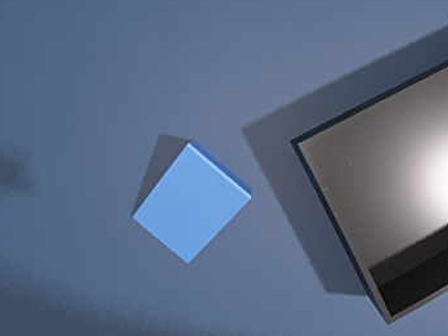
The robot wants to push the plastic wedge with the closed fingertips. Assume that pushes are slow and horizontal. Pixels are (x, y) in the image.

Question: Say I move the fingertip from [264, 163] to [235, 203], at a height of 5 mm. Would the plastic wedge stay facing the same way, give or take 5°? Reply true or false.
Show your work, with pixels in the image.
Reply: In the image, it goes mostly down.
The center of mass is at [198, 195].
The push's line passes right of the center of mass.
Pushing down, right of the center of mass, turns it clockwise.
Answer: false
